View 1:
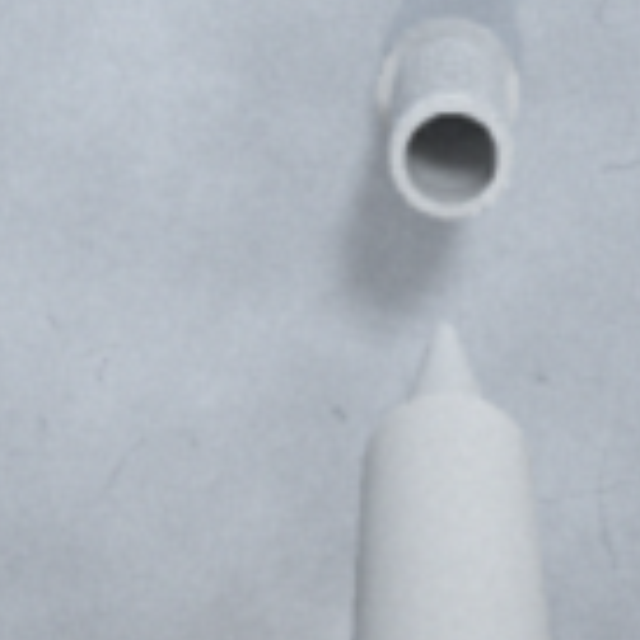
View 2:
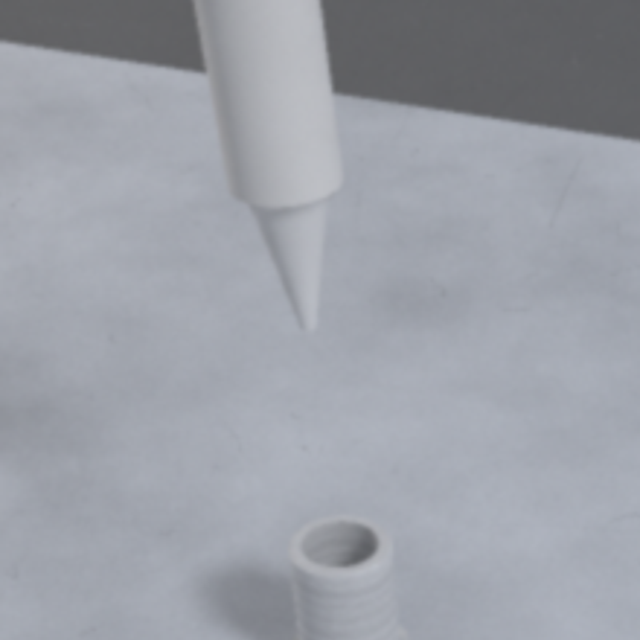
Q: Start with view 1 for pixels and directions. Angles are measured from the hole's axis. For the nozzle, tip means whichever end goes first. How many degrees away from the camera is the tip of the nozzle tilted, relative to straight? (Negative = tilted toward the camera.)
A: -4°
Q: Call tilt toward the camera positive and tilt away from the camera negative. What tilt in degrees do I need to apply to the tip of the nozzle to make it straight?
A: -4°
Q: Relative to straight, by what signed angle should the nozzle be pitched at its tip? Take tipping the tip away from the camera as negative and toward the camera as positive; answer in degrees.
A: -4°
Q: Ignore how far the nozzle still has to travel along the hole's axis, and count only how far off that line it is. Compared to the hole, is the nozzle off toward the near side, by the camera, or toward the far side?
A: Toward the far side, 2.9 mm.
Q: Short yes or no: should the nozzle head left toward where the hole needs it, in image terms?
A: No
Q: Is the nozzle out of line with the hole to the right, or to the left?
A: left
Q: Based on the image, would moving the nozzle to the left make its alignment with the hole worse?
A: Yes
